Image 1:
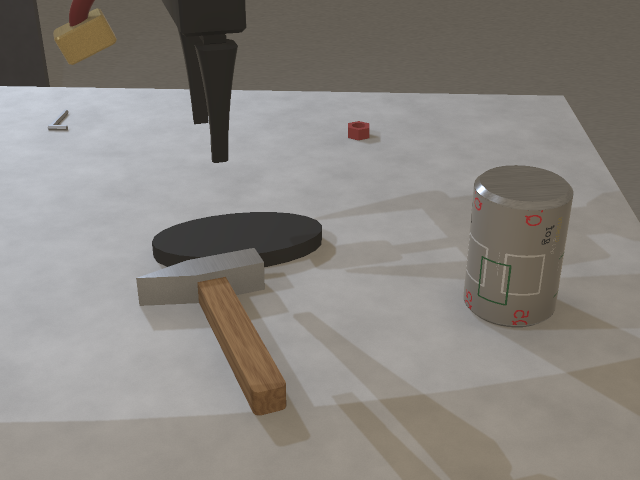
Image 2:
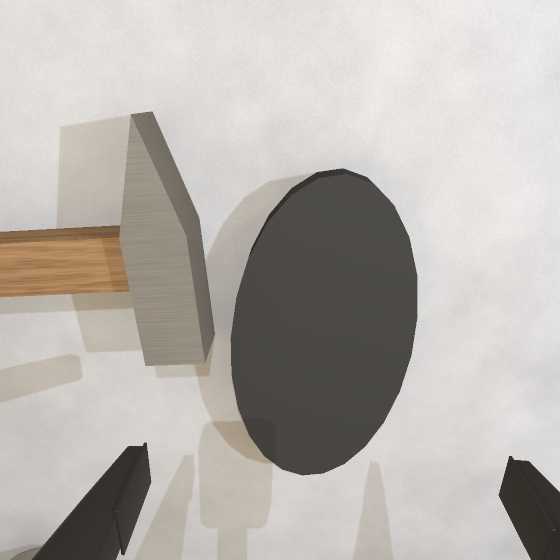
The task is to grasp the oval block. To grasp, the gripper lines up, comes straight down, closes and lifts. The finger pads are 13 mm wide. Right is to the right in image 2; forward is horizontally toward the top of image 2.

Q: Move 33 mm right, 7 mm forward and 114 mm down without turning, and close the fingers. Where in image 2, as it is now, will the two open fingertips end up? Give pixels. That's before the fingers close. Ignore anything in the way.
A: [288, 270] and [474, 275]

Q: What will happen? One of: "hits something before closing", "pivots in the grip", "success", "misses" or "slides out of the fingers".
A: hits something before closing

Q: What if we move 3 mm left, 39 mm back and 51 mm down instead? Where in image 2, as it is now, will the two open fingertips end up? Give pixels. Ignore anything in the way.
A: [192, 441] and [420, 450]

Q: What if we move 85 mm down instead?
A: [209, 310] and [417, 316]
